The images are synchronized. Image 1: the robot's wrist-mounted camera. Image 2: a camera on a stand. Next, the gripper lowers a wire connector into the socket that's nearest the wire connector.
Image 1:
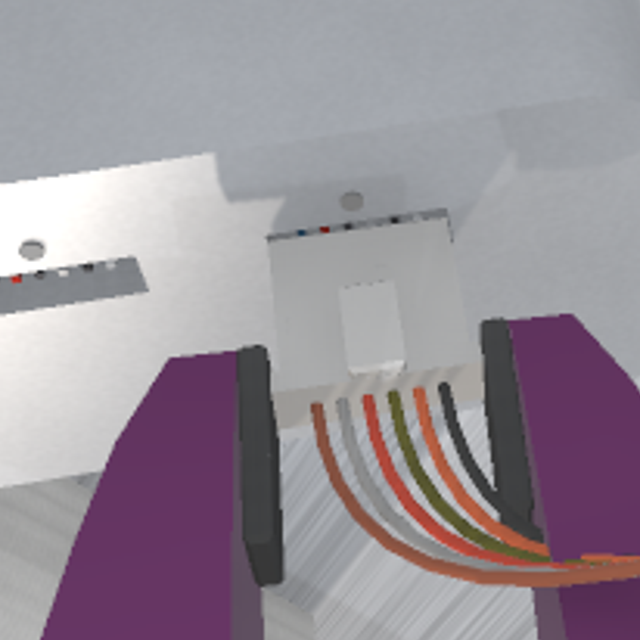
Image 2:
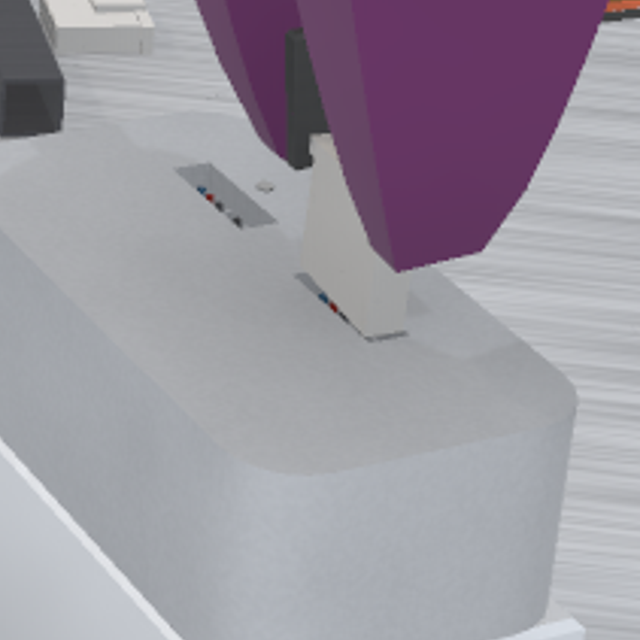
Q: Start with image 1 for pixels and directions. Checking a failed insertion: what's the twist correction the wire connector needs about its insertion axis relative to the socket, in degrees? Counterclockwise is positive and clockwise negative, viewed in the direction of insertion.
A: 4.6°
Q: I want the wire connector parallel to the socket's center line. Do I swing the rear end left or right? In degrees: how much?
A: left, 2.3°
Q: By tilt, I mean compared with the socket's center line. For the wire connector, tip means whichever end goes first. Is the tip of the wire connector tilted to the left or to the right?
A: The tip is tilted to the left.
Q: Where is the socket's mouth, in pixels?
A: [361, 239]
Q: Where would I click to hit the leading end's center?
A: [359, 243]
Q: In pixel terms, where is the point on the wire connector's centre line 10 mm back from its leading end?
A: [372, 336]
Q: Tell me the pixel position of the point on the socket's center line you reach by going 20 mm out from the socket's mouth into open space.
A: [377, 436]
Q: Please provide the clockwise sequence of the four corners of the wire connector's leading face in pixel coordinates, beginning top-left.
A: [267, 238], [446, 214], [447, 249], [273, 272]
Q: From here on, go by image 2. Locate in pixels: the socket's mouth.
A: [350, 304]
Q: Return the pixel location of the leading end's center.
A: [349, 299]
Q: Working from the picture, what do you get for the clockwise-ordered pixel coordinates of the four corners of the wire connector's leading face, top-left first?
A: [299, 266], [336, 261], [402, 334], [363, 339]
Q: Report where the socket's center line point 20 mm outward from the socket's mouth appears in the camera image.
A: [369, 136]
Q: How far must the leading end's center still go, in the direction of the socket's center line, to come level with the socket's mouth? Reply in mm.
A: 0 mm
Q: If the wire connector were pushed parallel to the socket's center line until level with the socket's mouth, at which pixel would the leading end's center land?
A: [349, 303]
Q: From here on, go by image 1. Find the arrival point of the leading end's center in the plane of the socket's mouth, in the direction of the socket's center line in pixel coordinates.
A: [359, 239]
